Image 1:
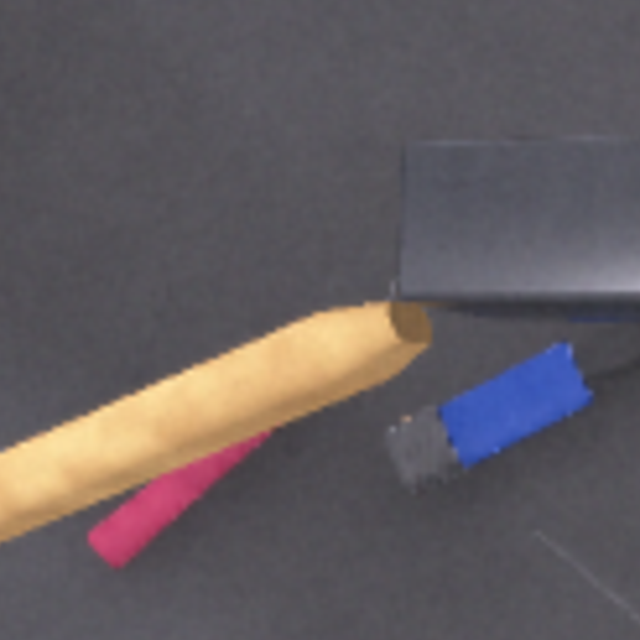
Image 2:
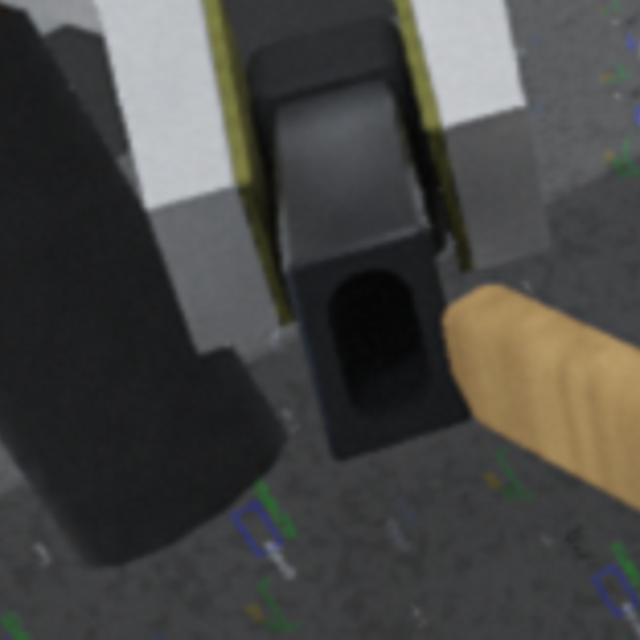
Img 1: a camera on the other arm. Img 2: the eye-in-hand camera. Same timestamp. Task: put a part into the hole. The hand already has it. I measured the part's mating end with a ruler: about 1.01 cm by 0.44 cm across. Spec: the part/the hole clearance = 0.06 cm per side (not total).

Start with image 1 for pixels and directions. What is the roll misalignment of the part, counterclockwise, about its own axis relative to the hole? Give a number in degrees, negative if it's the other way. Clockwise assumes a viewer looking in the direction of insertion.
-2
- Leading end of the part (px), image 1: (410, 322)
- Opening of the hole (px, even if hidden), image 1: (448, 234)
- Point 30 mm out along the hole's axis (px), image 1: (32, 236)
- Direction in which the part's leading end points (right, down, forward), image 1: [0.87, -0.33, -0.36]
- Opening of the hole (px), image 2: (380, 345)
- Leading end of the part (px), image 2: (466, 341)
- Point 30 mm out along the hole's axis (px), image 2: (413, 538)
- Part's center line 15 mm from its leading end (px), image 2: (577, 397)
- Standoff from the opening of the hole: 2.6 mm
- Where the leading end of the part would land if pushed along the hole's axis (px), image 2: (462, 327)
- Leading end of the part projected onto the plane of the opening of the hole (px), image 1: (448, 323)
